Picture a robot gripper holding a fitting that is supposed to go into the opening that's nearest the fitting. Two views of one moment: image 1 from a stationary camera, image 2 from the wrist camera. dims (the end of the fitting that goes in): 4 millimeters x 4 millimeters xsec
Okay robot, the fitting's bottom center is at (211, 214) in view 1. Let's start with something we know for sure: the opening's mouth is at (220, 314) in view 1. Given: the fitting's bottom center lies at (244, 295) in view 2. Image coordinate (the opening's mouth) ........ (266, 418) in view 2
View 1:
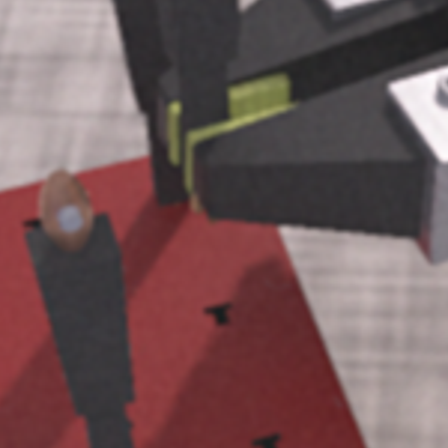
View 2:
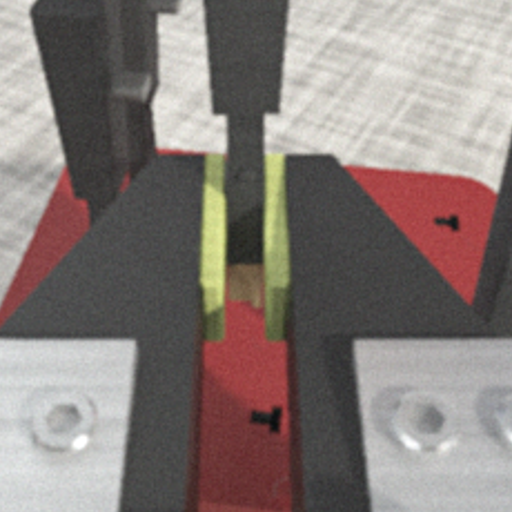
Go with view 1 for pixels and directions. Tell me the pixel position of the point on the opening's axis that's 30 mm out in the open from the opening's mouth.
(203, 182)
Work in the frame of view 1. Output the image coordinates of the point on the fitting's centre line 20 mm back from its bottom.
(205, 116)
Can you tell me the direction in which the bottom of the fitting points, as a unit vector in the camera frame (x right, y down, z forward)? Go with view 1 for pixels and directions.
[-0.04, 0.65, 0.76]
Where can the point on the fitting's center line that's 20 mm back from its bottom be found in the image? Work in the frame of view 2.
(244, 176)
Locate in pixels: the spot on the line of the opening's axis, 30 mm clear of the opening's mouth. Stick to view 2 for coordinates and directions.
(273, 278)
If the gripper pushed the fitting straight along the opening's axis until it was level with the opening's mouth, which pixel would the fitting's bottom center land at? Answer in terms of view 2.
(242, 415)
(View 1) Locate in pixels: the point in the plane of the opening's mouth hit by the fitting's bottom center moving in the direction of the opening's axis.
(225, 330)
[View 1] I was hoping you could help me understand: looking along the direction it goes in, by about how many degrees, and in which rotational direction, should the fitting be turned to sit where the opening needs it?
9° clockwise
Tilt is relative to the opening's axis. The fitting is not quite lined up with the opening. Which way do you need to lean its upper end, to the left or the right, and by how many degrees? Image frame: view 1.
To the left, 3°
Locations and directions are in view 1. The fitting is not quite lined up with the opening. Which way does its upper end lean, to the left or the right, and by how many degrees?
To the right, 3°
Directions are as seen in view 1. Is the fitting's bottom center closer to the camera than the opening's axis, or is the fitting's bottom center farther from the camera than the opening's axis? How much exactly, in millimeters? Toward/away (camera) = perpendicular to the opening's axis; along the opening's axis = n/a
3.4 mm closer
